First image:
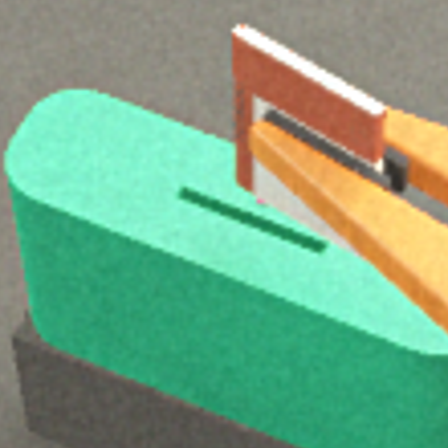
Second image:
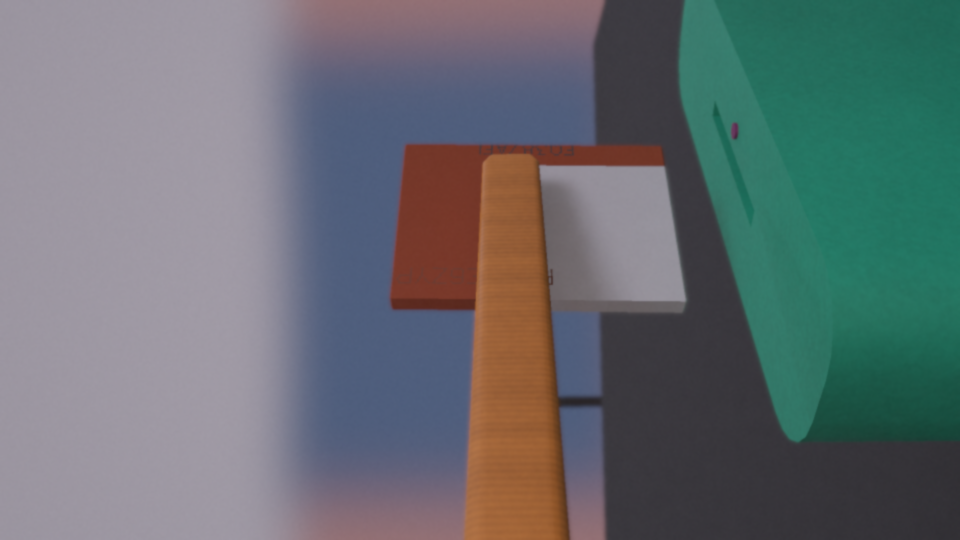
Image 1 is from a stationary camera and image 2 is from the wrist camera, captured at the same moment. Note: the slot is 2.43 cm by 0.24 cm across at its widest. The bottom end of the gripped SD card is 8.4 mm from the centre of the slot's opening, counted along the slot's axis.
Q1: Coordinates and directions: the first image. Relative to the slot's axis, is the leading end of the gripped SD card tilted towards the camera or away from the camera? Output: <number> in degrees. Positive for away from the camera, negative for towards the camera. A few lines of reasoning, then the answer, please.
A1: If it were straight, the gripped SD card would be seen about 37° from end-on
It's seen about 39° from end-on
Its back end leans 39 - 37 = 2° away from the camera, so its leading end points towards the camera
Final answer: -2
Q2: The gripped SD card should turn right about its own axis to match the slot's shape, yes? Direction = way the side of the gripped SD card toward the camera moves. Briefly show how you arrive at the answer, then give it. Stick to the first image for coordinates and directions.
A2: Across its leading end, its midline runs from (239, 180) to (373, 260)
Matched to the slot, that would run from (231, 191) to (381, 250)
So it's rolled about 11° left
Final answer: Yes
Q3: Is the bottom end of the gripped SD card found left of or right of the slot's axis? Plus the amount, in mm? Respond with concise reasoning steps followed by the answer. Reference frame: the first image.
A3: Leading end at (306, 220), slot at (251, 220)
Gap along the axis ≈ 8.4 mm
Pushed straight in, it lands at (306, 255)
Its miss has a component of 53.6 px right
Scale that way ≈ 6.75 px/mm
Offset = 53.6 / 6.75 = 7.9 mm
Final answer: 7.9 mm right
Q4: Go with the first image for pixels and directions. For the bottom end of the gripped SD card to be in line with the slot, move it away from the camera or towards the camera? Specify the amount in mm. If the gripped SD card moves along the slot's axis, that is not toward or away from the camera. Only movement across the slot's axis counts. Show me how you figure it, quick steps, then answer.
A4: The first image: leading end at (306, 220), slot at (251, 220)
The second image: leading end at (672, 224), slot at (731, 158)
Let g be the gap along the axis, d the offset away from the first image's camera, and s the offset to the right in the first image
s ≈ 7.9 mm
In the first image it looks -0.2 mm out along the axis: 0.6 g + 0.8 d - 0.01 s = -0.2
In the second image it looks 6.5 mm out along the axis: 0.97 g - 0.03 d - 0.23 s = 6.5
Solving: g = 8.4 mm, d = -6.4 mm
Final answer: 6.4 mm away
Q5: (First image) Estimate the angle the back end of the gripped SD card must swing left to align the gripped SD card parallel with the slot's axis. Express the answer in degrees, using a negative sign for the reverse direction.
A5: 1
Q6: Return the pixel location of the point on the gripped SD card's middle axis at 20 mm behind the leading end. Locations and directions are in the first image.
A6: (307, 128)
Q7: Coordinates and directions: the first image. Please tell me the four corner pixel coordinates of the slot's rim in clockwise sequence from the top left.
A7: (182, 185), (329, 243), (322, 255), (174, 197)
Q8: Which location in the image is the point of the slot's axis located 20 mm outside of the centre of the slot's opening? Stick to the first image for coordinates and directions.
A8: (248, 134)
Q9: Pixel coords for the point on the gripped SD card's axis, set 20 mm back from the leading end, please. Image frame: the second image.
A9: (500, 222)
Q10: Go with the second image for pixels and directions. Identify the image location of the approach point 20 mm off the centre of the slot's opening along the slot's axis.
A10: (568, 162)
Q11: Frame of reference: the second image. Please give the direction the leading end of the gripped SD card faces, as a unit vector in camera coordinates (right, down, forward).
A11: [1.00, 0.01, -0.01]
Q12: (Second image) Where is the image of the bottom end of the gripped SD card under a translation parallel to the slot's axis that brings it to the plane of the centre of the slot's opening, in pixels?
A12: (745, 222)
